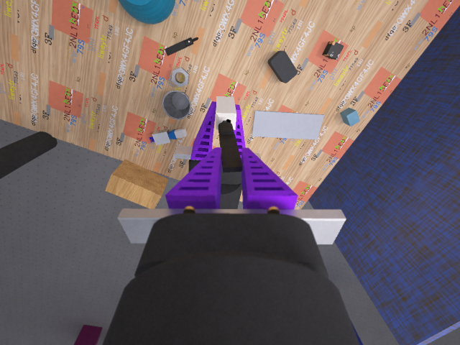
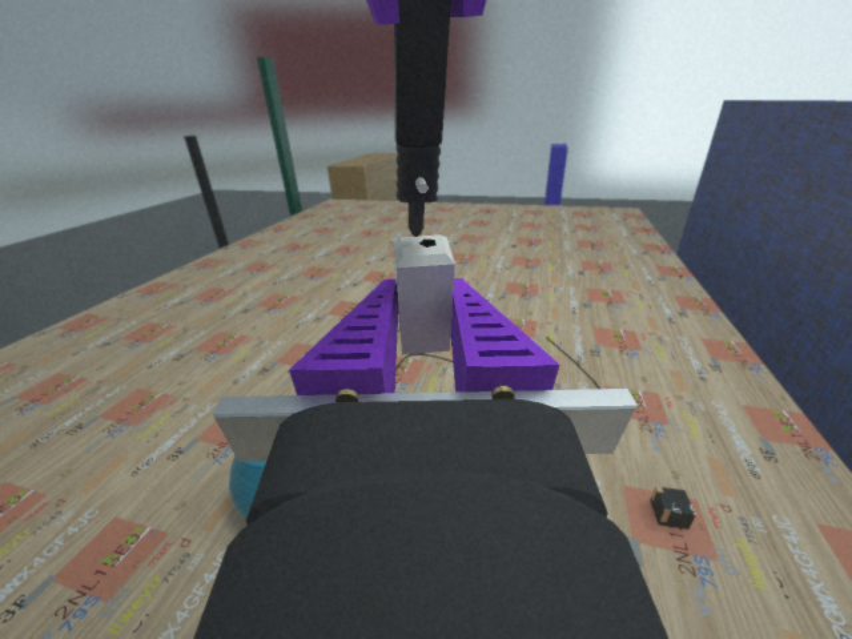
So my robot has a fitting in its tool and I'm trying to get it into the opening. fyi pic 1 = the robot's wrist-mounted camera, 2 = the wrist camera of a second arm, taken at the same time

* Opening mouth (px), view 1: (228, 121)
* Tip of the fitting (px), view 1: (224, 121)
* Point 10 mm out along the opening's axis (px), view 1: (228, 127)
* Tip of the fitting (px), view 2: (415, 235)
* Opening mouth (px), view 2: (428, 242)
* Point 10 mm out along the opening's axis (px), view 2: (428, 213)
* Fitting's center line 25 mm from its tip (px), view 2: (418, 151)
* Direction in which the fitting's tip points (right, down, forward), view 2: [-0.04, 0.78, 0.63]
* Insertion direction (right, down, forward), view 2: [0.00, 0.75, 0.66]
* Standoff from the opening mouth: 2.0 mm
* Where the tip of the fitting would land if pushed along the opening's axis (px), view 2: (416, 241)
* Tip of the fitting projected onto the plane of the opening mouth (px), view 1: (224, 120)

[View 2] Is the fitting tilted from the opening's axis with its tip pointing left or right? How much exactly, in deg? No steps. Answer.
3 deg left

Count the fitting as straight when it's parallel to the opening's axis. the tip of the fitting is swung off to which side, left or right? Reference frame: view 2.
left

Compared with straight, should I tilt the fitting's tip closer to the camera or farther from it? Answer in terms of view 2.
Farther from the camera.

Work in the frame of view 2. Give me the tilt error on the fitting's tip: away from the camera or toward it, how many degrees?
Toward the camera, 3°

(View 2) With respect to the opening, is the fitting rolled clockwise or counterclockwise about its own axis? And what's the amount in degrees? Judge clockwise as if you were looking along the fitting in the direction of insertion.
Can't tell exactly from this view: somewhere between 29 deg clockwise and 10 deg counterclockwise. A closer look or another angle would help.

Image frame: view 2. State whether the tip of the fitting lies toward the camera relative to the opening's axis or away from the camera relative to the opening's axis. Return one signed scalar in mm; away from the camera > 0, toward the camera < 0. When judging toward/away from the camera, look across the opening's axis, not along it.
+1.1

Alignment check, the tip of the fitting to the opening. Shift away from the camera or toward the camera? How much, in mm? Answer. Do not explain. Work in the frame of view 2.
1.1 mm toward

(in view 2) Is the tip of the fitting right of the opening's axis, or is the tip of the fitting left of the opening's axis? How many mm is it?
3.8 mm left
